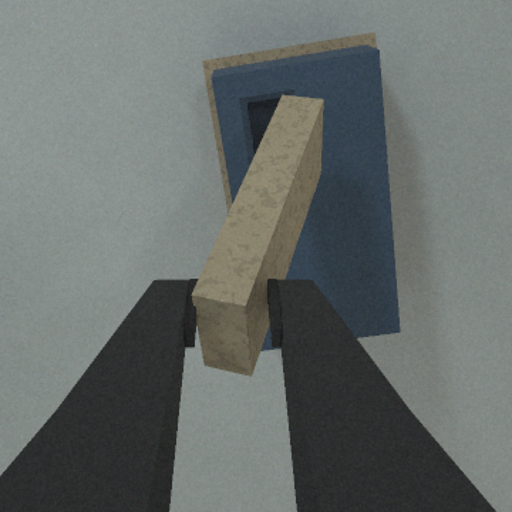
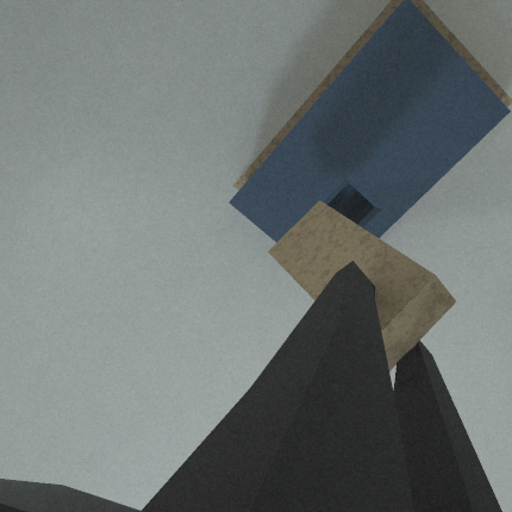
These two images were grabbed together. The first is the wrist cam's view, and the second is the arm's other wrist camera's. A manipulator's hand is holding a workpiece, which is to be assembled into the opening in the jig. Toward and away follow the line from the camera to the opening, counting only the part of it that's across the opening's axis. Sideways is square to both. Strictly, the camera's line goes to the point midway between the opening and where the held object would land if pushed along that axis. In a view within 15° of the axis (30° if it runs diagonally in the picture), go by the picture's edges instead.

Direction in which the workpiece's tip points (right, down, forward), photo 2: [-0.48, -0.37, 0.79]
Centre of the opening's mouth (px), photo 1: (274, 144)
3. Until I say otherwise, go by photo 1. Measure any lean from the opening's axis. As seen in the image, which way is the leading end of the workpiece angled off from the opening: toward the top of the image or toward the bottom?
top
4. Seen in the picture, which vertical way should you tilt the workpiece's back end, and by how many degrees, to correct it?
Up, 25°
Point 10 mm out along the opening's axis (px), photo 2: (333, 232)
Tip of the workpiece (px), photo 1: (302, 135)
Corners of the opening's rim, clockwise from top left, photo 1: (246, 104), (290, 96), (301, 183), (259, 190)
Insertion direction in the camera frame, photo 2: [0.04, -0.45, 0.89]
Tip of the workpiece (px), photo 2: (303, 236)
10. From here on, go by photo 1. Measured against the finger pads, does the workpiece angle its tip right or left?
Right
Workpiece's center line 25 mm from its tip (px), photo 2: (338, 265)
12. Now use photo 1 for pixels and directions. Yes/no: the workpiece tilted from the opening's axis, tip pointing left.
No
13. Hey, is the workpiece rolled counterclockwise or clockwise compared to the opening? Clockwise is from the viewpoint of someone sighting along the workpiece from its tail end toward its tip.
Clockwise
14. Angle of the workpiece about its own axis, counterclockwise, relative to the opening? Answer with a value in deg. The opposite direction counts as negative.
-9
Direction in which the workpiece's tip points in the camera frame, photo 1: [0.30, -0.71, 0.64]
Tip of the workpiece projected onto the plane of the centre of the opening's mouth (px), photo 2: (312, 217)
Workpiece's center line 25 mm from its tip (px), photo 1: (275, 203)
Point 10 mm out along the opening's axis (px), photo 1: (276, 153)
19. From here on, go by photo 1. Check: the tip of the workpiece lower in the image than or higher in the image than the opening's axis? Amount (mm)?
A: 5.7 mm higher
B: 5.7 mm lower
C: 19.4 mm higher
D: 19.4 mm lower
A
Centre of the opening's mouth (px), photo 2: (337, 221)
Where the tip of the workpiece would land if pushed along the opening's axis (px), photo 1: (296, 123)
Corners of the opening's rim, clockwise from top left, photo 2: (347, 184), (374, 208), (326, 256), (300, 233)
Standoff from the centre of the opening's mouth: 16.2 mm
